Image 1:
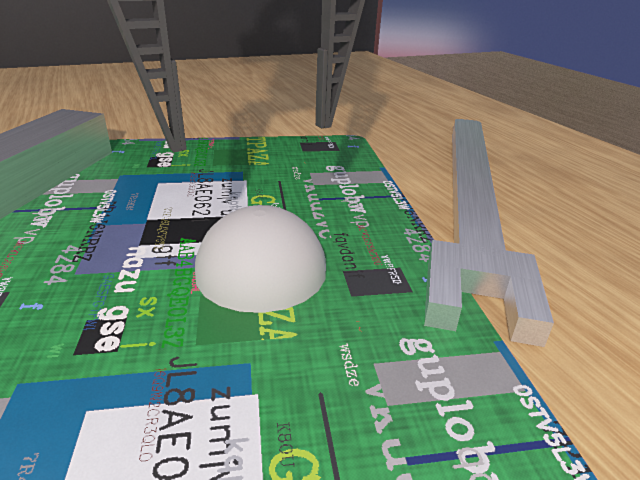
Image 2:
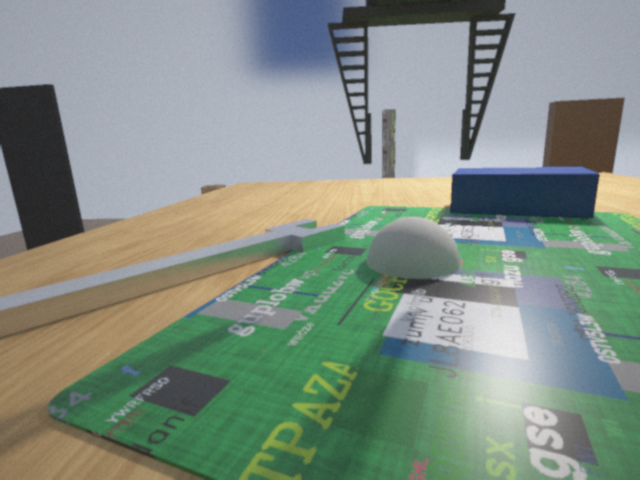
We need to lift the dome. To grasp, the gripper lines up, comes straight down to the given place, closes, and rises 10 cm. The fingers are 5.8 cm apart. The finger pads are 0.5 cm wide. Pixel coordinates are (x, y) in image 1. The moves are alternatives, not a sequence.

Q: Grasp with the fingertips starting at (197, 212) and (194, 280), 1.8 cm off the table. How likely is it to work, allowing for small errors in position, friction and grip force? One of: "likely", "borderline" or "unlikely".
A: unlikely

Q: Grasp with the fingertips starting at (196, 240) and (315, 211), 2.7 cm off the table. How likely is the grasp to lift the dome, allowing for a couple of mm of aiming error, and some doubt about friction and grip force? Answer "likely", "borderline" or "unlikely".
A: unlikely
